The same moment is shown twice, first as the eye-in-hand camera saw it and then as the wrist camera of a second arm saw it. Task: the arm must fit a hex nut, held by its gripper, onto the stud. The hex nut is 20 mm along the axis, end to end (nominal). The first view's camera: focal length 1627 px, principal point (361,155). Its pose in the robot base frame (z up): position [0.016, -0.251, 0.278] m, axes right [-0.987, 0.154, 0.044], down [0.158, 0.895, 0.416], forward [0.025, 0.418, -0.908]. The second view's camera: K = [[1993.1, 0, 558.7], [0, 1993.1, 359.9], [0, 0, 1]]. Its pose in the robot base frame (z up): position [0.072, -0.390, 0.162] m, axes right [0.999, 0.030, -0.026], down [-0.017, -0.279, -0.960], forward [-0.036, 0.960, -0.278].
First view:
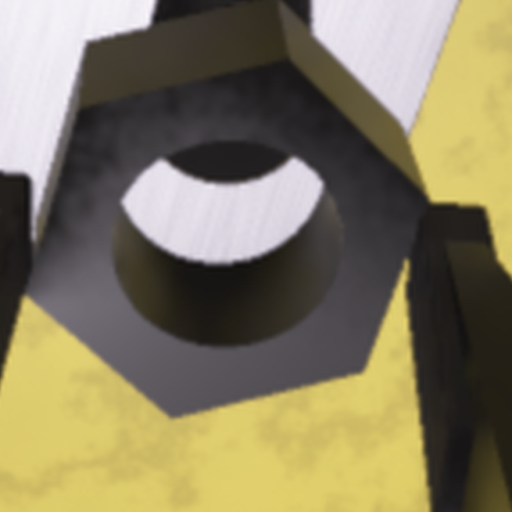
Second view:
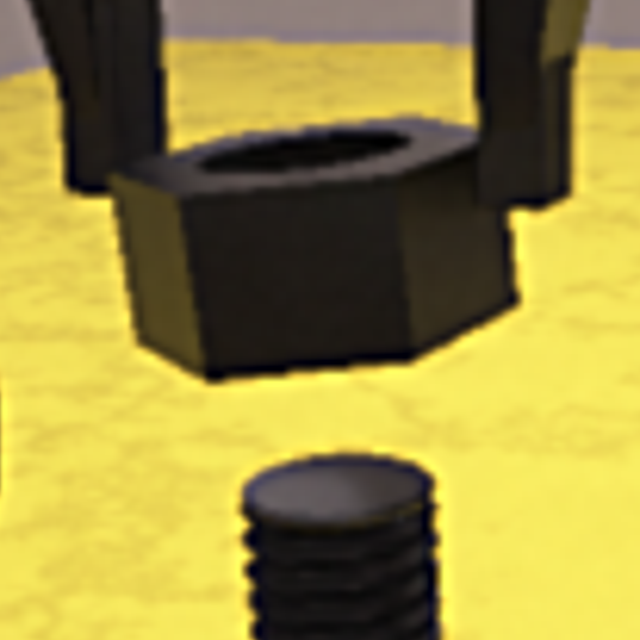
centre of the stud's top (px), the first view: (225,106)
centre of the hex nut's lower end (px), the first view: (220,168)
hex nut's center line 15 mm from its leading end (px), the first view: (225,224)
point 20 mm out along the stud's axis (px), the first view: (220,173)
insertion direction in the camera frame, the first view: [-0.04, -0.42, 0.91]
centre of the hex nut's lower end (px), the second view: (328,328)
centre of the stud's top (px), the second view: (337,481)
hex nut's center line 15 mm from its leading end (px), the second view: (311,199)
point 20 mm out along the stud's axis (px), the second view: (327,315)
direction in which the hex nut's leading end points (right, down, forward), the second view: [0.10, 0.96, 0.28]
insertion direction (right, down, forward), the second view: [0.03, 0.96, 0.28]
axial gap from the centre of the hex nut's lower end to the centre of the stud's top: 18 mm
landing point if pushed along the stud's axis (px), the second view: (337,481)
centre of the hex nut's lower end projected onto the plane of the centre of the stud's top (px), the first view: (225,106)

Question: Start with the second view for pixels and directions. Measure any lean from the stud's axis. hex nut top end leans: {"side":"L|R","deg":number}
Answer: {"side":"L","deg":4}
